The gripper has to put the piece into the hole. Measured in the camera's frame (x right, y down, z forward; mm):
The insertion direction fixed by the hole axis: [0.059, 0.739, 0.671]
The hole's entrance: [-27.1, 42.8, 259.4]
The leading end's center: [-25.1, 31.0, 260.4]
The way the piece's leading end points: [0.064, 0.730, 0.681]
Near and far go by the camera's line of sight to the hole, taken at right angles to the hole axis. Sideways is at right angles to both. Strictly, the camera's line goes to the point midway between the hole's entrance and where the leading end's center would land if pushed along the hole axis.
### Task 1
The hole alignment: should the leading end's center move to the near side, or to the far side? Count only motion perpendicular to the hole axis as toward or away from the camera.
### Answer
near side
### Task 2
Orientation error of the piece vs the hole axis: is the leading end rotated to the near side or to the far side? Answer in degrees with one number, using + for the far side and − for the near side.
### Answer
+1
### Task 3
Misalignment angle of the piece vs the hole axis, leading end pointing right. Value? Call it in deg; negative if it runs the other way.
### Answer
0
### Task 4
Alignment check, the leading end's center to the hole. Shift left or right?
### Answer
left
